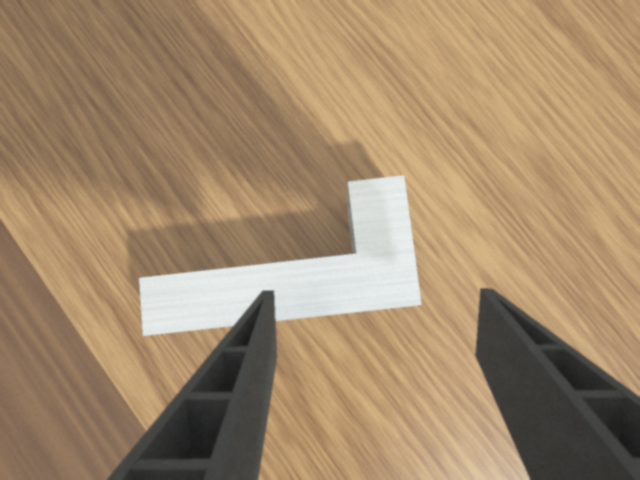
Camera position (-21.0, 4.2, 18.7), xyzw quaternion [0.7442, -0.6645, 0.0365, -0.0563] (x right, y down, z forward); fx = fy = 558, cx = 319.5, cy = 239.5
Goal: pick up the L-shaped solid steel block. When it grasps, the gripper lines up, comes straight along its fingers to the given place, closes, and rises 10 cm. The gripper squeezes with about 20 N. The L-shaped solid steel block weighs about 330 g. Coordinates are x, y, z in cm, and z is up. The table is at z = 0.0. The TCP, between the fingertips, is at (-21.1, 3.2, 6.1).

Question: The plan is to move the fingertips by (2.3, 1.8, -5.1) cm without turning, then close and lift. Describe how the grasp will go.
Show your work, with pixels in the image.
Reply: Open fingertips: (244, 242) and (385, 241)
Their height above the table: 1.0 cm
Way in: a finger hits the L-shaped solid steel block at (397, 288).
Answer: A finger hits the L-shaped solid steel block on the way in.

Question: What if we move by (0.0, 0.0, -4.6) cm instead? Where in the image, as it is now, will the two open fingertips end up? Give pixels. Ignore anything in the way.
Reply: (290, 321) and (438, 320)

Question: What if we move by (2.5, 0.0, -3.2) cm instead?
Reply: (297, 236) and (455, 234)

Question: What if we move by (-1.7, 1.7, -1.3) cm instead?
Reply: (203, 383) and (387, 382)
